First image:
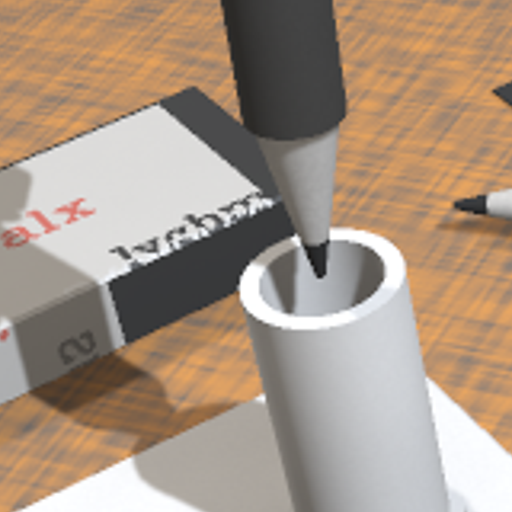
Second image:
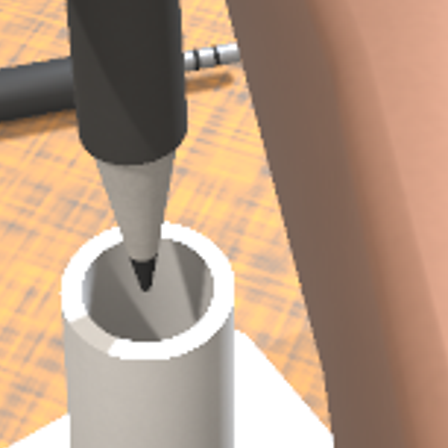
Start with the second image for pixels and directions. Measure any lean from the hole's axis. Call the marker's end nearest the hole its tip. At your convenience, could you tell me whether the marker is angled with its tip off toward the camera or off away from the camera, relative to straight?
Toward

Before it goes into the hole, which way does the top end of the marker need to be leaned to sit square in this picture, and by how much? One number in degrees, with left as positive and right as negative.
-2°

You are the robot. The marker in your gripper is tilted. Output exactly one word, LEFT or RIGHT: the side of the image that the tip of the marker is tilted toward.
RIGHT
